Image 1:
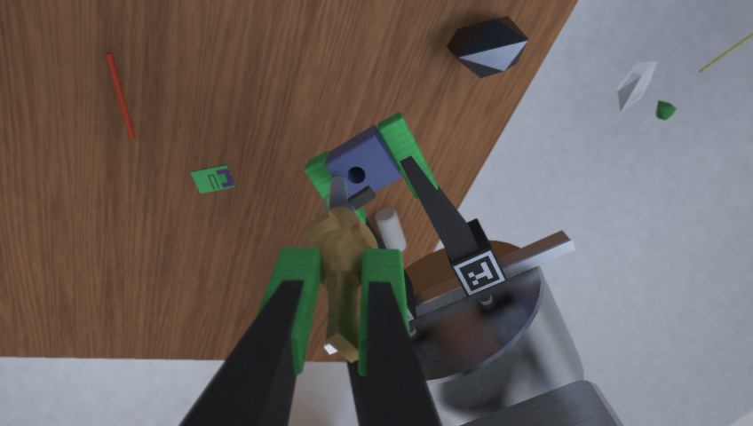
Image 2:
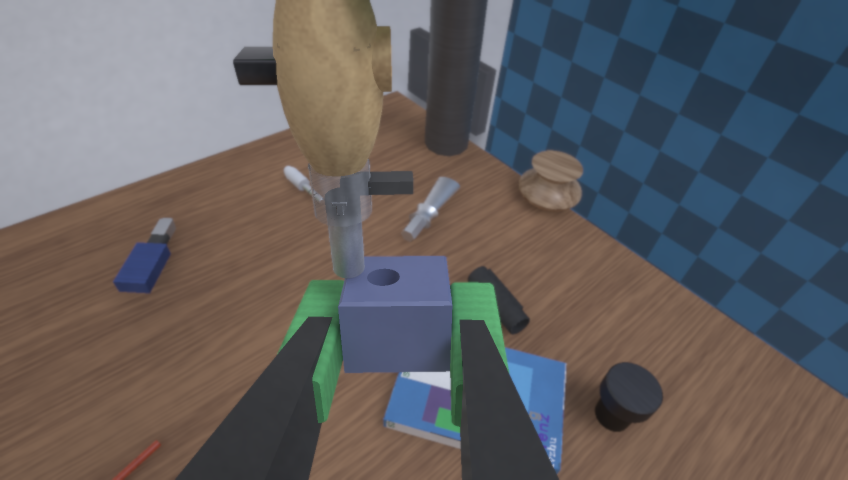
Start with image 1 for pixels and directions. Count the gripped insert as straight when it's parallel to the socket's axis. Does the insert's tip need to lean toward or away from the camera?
It needs to lean away from the camera.
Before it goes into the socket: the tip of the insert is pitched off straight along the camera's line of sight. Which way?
Toward the lens
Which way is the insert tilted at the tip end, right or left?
Left
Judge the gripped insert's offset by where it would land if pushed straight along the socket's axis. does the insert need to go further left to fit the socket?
no
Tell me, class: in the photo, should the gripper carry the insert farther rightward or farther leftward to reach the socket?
It should carry it farther rightward.
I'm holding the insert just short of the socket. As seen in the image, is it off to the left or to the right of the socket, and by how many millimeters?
To the left, 6 mm
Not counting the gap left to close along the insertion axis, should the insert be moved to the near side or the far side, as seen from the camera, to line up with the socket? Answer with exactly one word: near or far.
near
